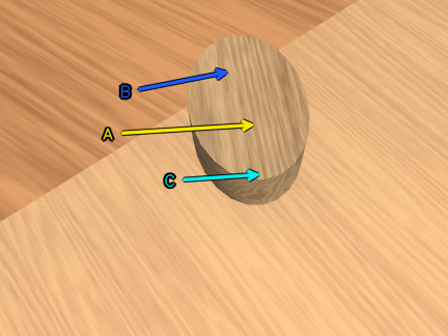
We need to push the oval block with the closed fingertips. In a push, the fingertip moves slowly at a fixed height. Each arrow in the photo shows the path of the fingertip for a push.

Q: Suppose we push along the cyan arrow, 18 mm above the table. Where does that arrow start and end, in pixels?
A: From (184, 179) to (256, 174)

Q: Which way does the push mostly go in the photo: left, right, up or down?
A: right

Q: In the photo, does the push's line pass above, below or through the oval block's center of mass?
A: Below it

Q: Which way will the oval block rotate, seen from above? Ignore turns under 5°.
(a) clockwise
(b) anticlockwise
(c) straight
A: b
